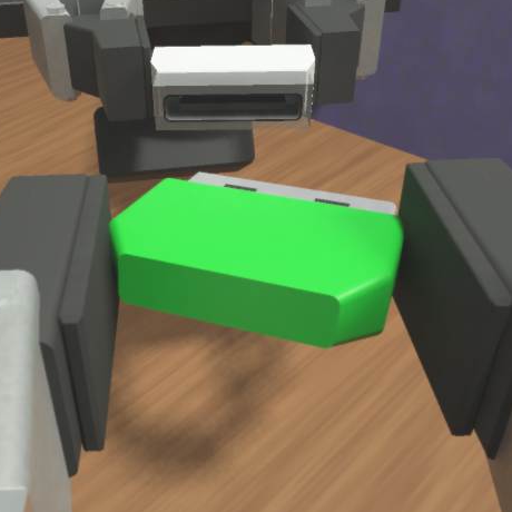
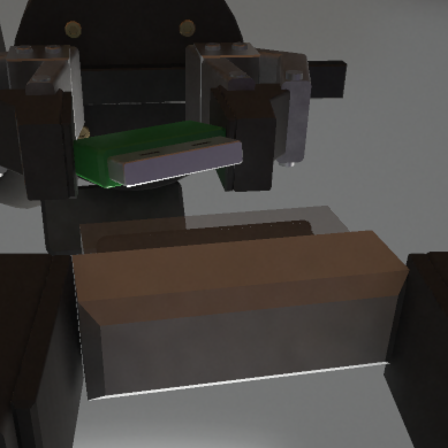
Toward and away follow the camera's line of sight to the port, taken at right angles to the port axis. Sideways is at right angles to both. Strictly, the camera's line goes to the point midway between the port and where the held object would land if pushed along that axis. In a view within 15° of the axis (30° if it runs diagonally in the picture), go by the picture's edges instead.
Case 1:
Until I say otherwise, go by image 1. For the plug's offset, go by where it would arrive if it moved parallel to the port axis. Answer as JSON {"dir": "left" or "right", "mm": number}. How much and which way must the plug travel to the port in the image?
{"dir": "left", "mm": 8.8}
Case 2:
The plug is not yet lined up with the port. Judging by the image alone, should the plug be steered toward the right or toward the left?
Toward the left
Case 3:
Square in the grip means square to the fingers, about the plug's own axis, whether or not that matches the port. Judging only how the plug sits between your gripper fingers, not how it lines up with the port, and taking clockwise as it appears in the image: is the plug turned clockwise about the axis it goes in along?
Yes
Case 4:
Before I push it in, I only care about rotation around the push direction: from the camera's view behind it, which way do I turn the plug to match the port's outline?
Counterclockwise
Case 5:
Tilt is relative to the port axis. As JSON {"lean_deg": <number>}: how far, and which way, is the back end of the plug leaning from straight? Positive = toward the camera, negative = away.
{"lean_deg": 11}
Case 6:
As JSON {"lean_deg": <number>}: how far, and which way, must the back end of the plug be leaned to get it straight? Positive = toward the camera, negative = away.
{"lean_deg": -11}
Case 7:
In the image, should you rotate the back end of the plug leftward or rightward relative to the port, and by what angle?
Rightward, 17°
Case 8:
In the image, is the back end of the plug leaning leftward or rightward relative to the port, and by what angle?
Leftward, 17°
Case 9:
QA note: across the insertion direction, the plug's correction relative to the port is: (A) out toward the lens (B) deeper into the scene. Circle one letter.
B
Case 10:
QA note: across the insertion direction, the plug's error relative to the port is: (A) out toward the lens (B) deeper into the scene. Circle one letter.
A
